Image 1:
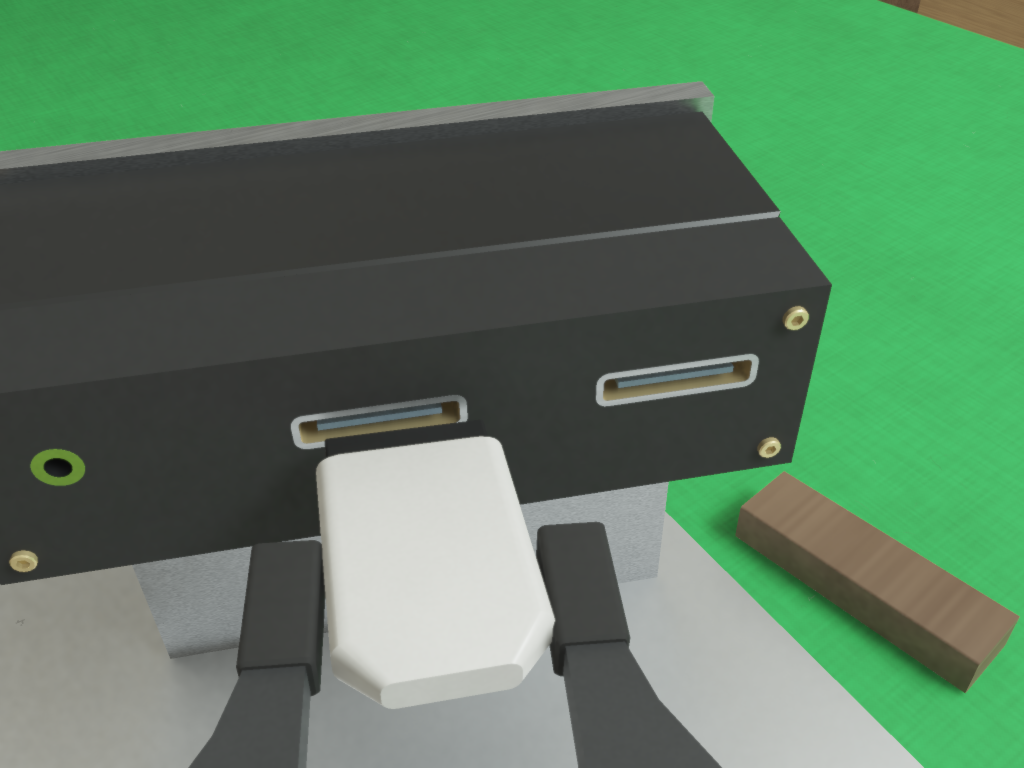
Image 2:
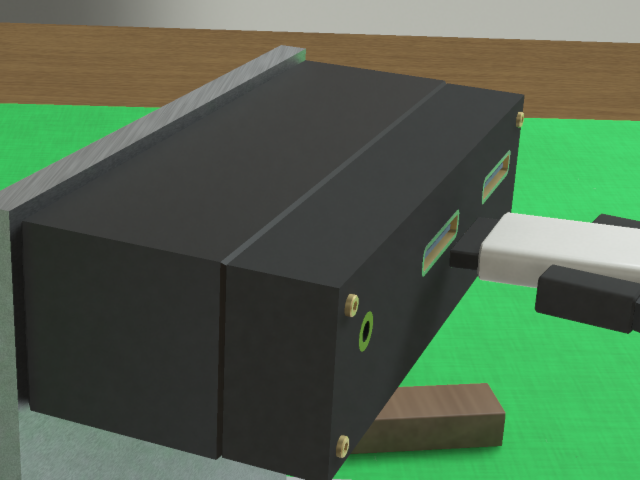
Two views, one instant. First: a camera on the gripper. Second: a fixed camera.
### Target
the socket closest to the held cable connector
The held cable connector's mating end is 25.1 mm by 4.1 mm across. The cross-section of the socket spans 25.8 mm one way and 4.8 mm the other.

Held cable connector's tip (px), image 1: (405, 437)
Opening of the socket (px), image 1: (380, 422)
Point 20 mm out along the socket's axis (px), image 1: (393, 512)
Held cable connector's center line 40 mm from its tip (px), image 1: (443, 636)
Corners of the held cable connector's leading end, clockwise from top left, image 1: (323, 437), (483, 418), (483, 437), (326, 457)
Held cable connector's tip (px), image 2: (464, 240)
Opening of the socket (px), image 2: (441, 242)
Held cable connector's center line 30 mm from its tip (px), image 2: (598, 259)
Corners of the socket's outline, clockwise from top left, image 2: (457, 213), (456, 232), (423, 272), (424, 252)
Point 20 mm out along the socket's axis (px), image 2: (529, 258)
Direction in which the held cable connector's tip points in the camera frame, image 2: [-0.93, -0.13, 0.33]
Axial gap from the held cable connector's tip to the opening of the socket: 4.3 mm
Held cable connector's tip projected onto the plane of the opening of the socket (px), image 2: (445, 237)
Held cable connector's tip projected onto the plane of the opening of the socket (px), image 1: (402, 419)
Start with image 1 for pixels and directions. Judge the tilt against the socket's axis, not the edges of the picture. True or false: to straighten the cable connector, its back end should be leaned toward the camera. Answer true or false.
false
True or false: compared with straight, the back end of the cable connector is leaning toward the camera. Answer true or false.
true
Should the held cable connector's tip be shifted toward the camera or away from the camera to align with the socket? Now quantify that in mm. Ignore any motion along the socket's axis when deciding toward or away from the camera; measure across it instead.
Toward, 0.2 mm
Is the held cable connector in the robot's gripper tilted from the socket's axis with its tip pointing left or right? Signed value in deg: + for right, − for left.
-1.0
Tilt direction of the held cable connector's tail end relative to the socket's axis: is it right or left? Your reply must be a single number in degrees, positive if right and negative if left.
1.0
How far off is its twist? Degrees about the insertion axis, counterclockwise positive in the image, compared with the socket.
-2.1
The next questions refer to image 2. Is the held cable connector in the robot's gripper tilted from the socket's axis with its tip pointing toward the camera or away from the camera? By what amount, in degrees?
Away, 0.2°
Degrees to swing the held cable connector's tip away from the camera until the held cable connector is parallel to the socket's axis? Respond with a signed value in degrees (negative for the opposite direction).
-0.2
